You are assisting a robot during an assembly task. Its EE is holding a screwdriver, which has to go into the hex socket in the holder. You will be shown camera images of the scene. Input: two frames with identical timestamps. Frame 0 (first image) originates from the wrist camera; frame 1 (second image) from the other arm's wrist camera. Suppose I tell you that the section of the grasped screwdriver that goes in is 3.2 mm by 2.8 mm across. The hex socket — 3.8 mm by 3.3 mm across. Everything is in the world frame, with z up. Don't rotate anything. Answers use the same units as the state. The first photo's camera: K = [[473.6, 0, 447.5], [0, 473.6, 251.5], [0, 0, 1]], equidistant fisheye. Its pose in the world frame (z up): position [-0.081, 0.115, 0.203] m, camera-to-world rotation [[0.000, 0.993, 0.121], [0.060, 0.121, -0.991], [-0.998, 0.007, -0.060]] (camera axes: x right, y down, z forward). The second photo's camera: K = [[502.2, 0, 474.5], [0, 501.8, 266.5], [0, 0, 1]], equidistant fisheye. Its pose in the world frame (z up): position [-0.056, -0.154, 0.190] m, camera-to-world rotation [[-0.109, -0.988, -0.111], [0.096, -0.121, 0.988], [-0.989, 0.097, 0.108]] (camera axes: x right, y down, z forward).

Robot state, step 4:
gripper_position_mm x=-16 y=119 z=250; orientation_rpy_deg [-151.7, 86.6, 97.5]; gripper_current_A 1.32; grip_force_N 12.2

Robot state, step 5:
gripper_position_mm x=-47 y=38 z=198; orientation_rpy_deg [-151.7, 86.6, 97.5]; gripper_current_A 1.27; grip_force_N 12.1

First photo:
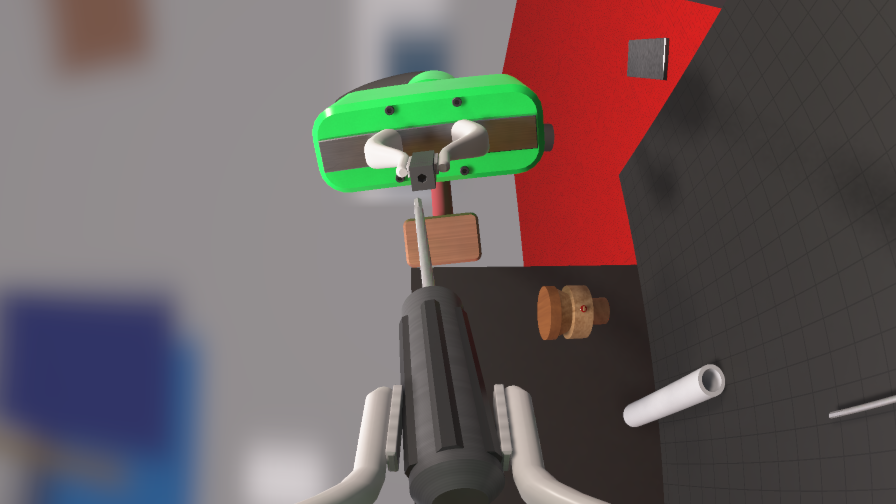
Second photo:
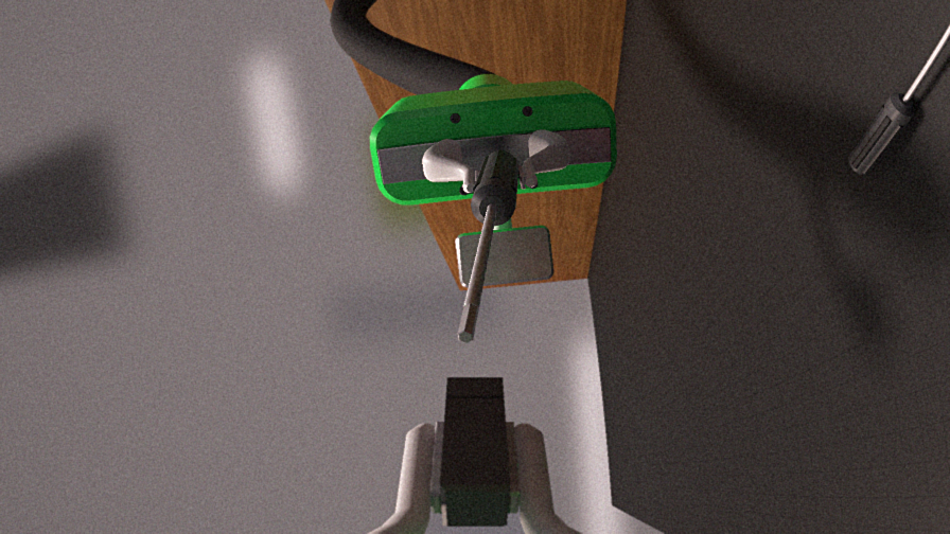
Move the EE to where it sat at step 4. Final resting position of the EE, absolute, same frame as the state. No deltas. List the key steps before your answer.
Now at x=-47 y=38 z=198
Move by x=31 y=81 z=52
x: -47 + 31 = -16
y: 38 + 81 = 119
z: 198 + 52 = 250
Final answer: x=-16 y=119 z=250
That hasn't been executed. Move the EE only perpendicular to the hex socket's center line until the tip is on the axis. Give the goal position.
x=-52 y=40 z=197
